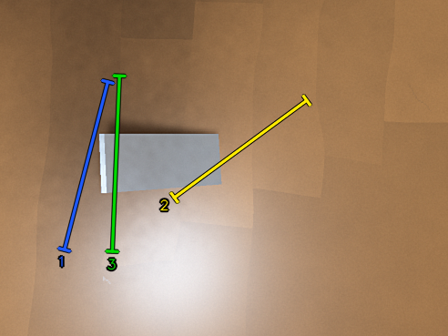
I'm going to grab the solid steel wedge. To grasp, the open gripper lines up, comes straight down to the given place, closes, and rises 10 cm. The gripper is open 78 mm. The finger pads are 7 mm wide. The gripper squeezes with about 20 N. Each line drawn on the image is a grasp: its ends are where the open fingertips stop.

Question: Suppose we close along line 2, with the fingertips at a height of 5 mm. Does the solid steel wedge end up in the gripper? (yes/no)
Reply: no
